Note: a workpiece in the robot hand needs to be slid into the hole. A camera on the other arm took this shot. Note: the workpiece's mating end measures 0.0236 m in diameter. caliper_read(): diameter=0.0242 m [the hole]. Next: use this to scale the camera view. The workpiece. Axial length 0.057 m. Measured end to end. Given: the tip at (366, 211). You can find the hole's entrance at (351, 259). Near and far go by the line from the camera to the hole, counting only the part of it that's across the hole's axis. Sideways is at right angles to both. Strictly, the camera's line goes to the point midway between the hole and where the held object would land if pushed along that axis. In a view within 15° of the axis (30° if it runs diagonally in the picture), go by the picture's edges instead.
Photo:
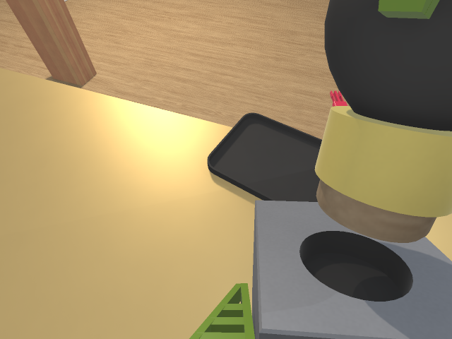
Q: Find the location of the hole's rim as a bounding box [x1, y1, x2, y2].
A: [299, 230, 412, 301]

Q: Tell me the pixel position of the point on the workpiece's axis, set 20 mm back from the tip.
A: (398, 128)

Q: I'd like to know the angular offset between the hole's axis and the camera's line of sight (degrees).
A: 54

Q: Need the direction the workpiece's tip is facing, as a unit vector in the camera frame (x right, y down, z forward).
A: [-0.11, 0.91, 0.39]

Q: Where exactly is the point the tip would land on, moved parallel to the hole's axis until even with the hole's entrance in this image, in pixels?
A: (358, 251)

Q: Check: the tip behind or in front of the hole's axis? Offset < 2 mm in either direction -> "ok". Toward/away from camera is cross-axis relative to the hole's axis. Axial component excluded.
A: Behind

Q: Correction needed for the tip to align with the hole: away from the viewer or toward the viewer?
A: Toward

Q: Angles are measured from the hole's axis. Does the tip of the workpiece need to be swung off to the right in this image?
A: Yes.

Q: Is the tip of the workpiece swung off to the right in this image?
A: No.

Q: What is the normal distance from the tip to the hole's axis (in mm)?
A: 4.2
